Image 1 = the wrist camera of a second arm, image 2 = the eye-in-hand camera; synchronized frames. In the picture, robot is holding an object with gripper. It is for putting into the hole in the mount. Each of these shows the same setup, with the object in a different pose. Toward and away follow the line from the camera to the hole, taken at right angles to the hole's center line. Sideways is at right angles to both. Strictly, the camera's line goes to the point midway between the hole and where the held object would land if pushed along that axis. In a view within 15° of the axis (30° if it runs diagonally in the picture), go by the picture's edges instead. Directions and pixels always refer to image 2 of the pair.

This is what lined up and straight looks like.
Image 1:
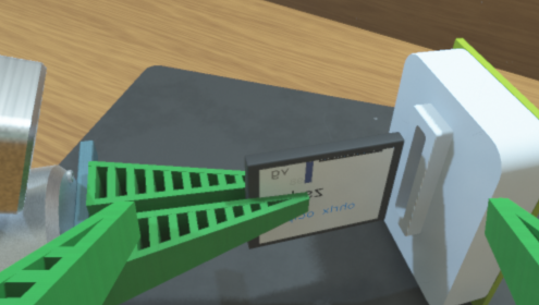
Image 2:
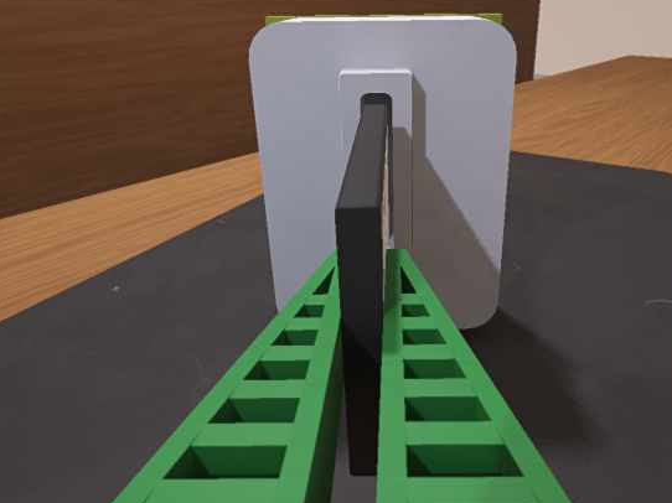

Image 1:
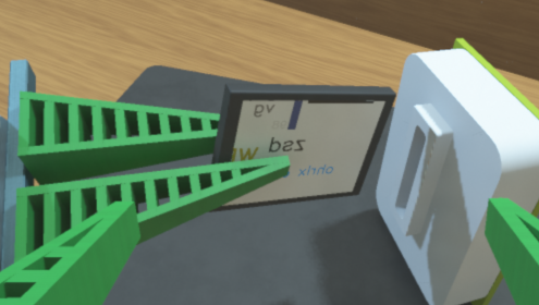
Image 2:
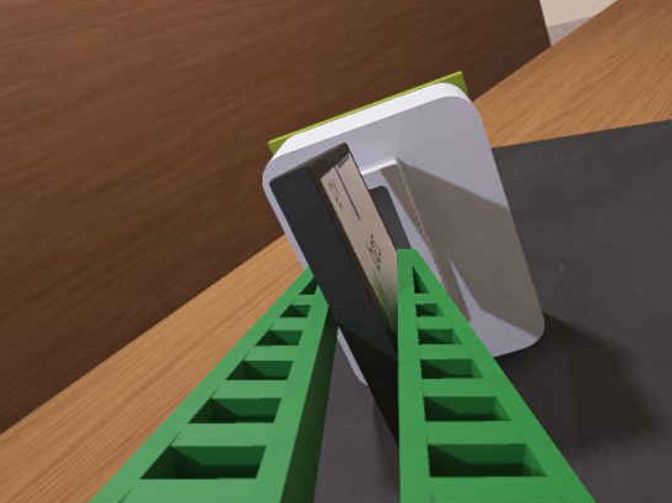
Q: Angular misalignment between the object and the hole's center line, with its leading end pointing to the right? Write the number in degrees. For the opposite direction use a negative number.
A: 0
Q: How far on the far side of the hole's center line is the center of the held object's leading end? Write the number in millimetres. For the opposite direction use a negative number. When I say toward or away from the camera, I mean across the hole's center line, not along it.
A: -24.0
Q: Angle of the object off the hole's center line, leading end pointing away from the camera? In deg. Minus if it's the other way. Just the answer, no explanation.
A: 13
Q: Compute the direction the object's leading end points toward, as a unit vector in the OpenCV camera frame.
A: [-0.01, -0.11, 0.99]

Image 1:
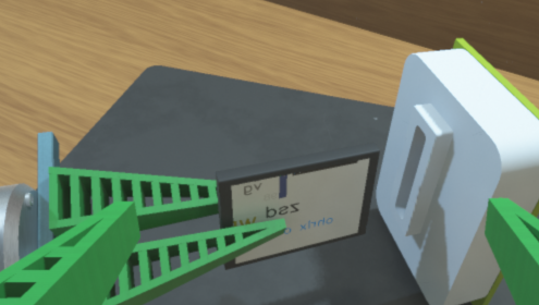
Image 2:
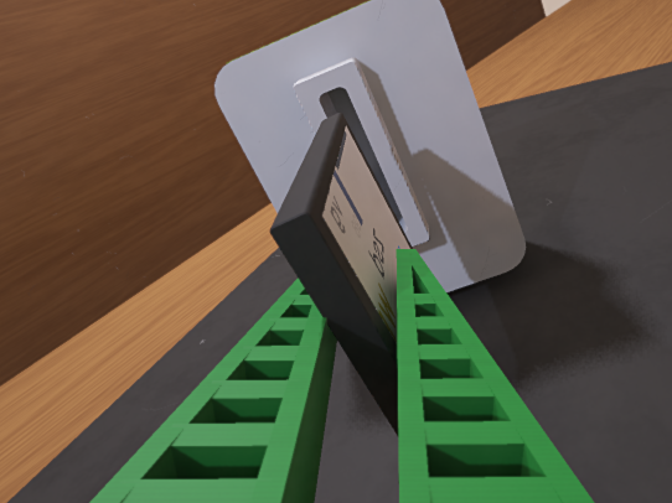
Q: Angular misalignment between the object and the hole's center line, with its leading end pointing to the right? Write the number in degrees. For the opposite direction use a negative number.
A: -2
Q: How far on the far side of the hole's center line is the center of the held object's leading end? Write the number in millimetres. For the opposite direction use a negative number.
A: 0.9
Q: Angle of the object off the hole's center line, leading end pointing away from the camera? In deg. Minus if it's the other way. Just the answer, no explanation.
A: 1
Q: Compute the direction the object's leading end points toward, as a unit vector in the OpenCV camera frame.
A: [-0.03, -0.33, 0.94]

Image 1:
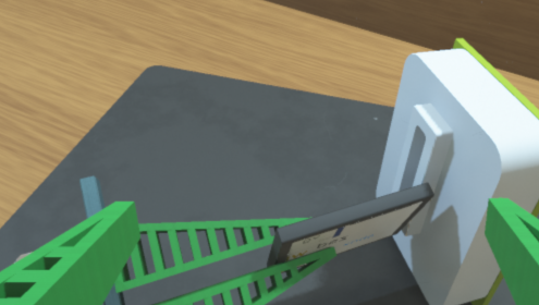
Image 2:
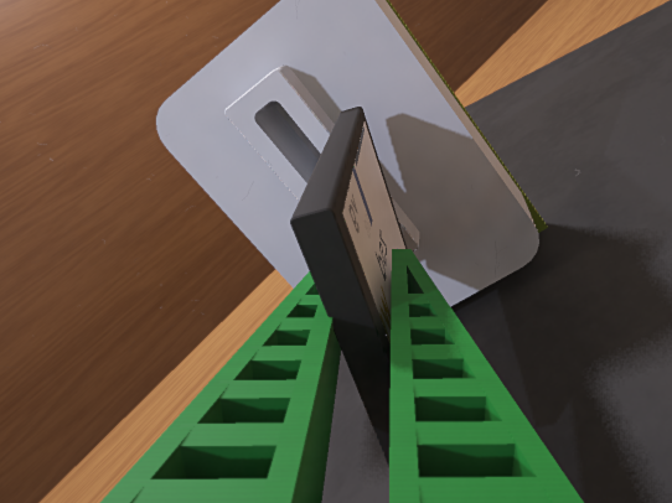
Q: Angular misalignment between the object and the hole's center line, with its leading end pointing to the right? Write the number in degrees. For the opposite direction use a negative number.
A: -4
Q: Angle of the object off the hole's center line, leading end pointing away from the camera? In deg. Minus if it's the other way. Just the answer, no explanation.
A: 2
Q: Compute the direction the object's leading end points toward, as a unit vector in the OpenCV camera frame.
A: [0.00, -0.34, 0.94]
